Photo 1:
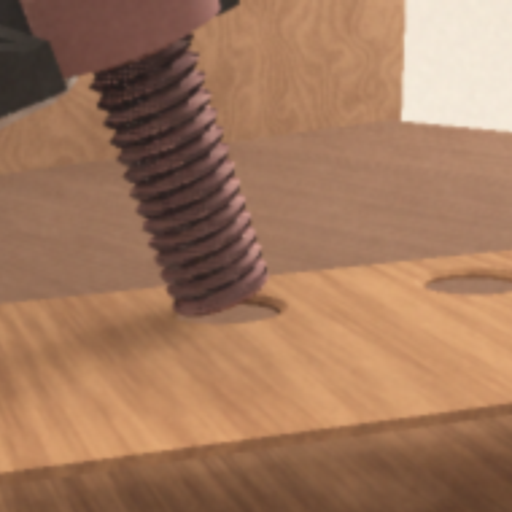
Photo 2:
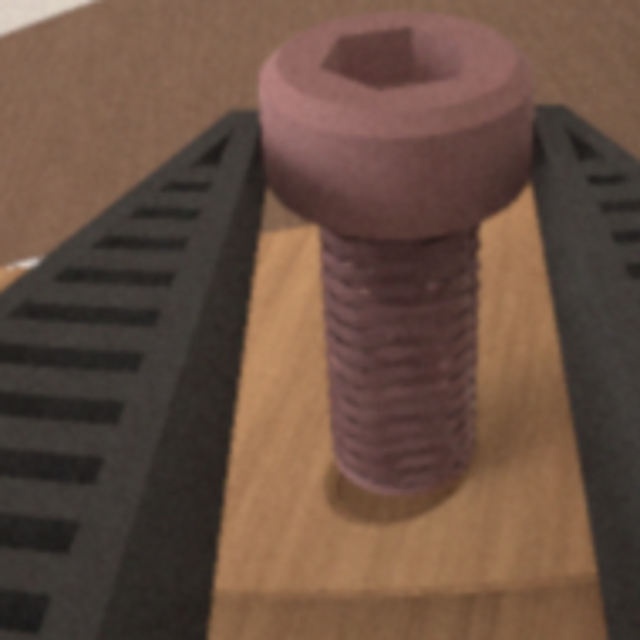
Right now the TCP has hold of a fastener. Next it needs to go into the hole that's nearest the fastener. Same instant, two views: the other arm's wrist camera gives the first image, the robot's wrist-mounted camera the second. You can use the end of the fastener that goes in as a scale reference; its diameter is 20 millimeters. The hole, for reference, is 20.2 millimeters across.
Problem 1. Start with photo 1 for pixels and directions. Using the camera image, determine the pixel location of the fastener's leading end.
(221, 293)
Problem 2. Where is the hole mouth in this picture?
(227, 308)
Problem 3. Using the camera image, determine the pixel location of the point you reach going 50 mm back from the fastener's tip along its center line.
(126, 20)
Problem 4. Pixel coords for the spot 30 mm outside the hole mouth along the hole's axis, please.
(222, 141)
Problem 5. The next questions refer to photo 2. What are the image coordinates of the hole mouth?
(402, 466)
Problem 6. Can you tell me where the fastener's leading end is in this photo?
(403, 449)
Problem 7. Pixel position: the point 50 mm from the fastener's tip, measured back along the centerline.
(398, 141)
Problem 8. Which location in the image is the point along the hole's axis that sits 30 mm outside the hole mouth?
(325, 307)
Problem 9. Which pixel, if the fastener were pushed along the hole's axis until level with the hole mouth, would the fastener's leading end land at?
(410, 464)
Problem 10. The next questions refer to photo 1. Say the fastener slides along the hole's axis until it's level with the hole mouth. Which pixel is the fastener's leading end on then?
(221, 309)
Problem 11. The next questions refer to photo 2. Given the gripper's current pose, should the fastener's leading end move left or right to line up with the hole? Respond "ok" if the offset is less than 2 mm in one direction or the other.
ok
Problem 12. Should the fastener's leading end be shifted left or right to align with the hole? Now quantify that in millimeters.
left, 1.2 mm
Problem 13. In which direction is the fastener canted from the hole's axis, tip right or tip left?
left
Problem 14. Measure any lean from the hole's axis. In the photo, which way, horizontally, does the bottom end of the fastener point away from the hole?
Left
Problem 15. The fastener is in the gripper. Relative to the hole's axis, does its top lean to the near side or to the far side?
near side
